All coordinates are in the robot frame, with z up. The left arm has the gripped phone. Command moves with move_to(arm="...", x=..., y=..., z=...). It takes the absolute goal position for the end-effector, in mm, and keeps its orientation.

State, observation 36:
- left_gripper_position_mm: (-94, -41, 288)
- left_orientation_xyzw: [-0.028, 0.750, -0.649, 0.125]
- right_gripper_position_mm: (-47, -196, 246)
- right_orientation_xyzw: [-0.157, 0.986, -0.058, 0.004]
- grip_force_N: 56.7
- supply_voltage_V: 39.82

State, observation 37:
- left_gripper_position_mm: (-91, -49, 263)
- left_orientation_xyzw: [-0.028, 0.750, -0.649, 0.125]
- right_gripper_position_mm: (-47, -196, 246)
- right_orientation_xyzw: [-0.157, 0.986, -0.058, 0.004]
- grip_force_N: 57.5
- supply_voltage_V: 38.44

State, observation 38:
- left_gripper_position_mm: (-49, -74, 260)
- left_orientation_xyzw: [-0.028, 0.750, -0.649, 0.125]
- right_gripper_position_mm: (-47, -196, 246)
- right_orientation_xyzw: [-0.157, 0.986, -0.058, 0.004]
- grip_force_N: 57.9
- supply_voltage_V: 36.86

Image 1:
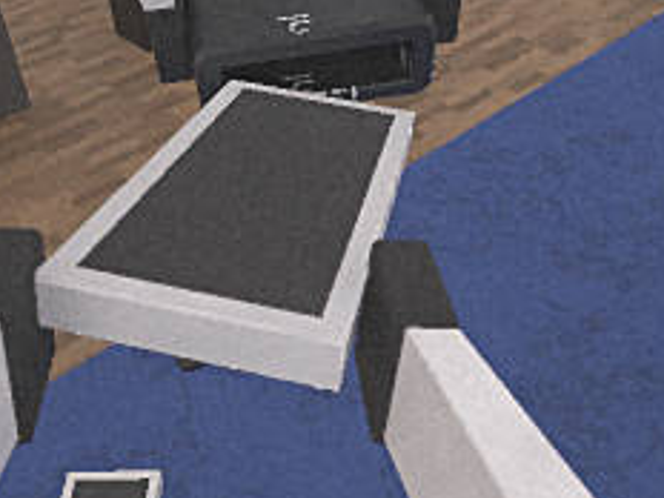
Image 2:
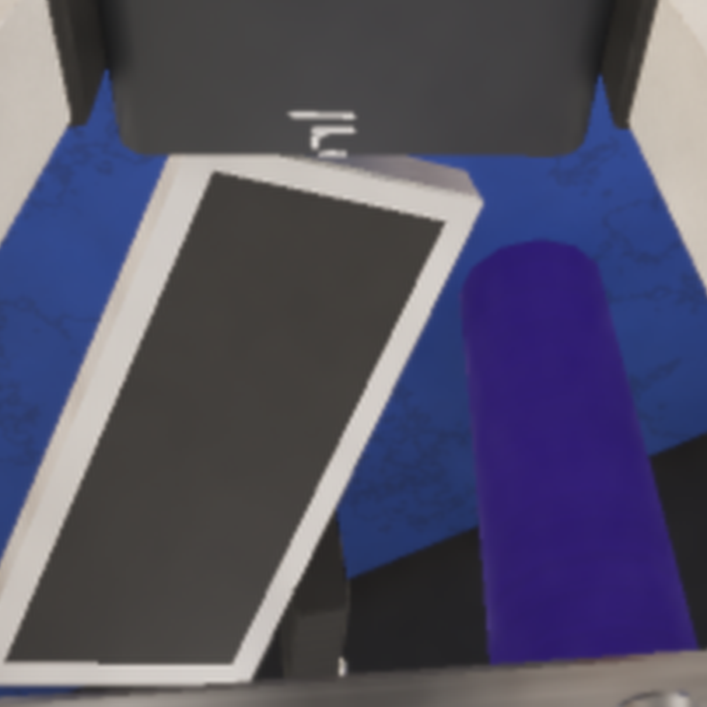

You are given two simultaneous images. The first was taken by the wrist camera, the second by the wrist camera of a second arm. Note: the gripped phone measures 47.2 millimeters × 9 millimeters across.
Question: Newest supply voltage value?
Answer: 36.86 V
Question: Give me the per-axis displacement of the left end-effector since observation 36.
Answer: (45, -33, -28)
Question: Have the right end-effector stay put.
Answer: move_to(arm="right", x=-47, y=-196, z=246)
